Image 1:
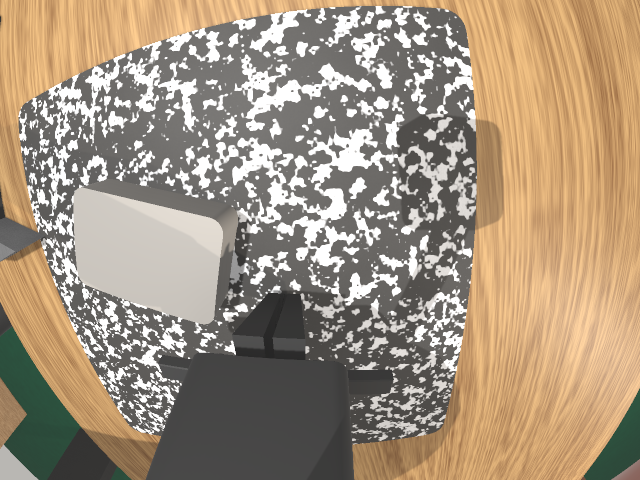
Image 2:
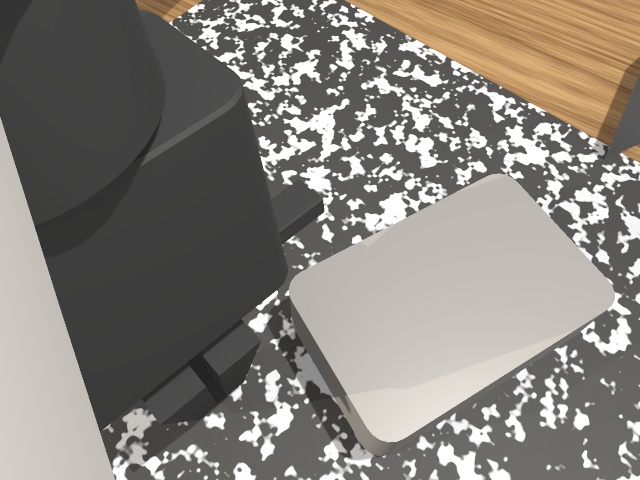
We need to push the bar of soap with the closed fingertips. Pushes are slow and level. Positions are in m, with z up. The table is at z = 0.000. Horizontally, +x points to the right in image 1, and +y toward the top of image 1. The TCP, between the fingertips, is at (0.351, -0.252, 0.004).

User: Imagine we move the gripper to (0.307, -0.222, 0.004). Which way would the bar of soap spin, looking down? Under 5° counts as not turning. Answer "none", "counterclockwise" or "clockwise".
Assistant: counterclockwise

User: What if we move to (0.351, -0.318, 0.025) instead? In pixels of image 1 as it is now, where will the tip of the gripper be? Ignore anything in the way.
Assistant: (288, 412)

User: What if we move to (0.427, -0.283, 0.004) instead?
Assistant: (419, 344)
